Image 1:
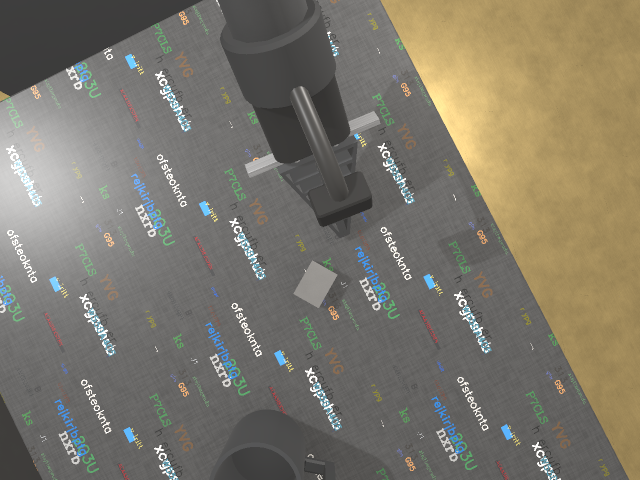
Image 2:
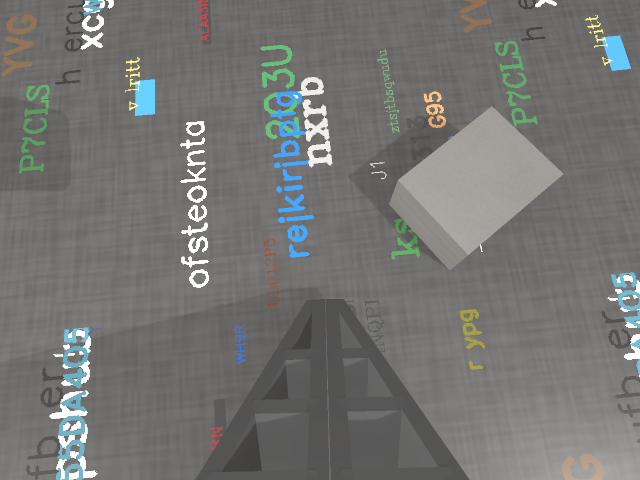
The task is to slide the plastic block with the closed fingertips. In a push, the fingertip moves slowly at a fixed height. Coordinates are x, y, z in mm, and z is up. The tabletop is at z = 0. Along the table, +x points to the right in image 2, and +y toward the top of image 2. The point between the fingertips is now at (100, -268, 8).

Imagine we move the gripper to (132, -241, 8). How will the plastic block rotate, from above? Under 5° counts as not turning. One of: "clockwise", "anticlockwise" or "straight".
straight
